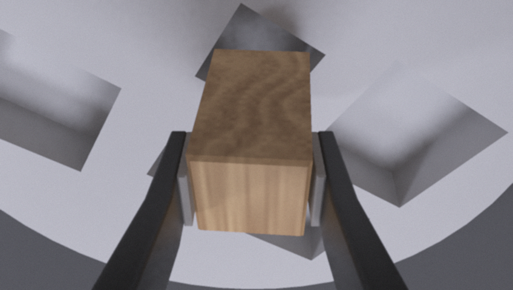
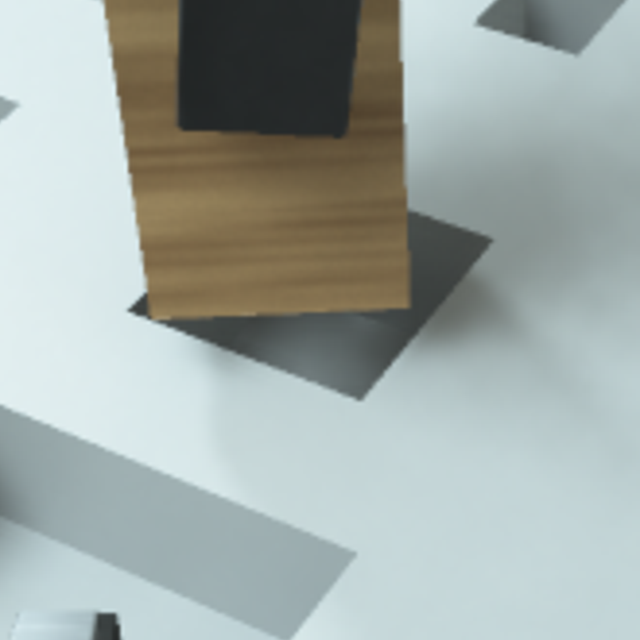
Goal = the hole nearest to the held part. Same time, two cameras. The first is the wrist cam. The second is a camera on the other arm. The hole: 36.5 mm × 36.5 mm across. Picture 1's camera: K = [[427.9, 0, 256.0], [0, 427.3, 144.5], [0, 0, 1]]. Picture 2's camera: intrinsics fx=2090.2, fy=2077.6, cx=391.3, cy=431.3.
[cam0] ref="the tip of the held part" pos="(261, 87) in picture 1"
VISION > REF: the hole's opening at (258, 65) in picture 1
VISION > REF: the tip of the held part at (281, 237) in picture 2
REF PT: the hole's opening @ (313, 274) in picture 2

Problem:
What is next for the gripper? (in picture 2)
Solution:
Twist the held part 32° clockwise, as seen from its back end. Shift the held part 3.9 mm right and 1.8 mm away from the camera. Then guide it straight in.

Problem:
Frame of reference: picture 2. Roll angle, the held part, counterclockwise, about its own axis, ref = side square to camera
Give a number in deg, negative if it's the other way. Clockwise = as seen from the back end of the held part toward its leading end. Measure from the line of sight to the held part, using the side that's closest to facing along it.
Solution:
-3
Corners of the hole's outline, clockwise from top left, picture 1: (240, 2), (326, 54), (272, 117), (194, 76)
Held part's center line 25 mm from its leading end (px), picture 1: (256, 131)
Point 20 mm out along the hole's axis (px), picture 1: (254, 97)
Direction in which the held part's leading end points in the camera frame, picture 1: [0.07, -0.69, 0.72]
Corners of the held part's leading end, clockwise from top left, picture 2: (171, 171), (392, 161), (400, 308), (161, 319)
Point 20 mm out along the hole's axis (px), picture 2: (305, 158)
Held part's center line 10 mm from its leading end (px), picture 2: (276, 178)
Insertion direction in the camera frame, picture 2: [0.02, 0.70, 0.71]
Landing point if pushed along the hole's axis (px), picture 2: (285, 285)
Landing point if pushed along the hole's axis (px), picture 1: (263, 74)
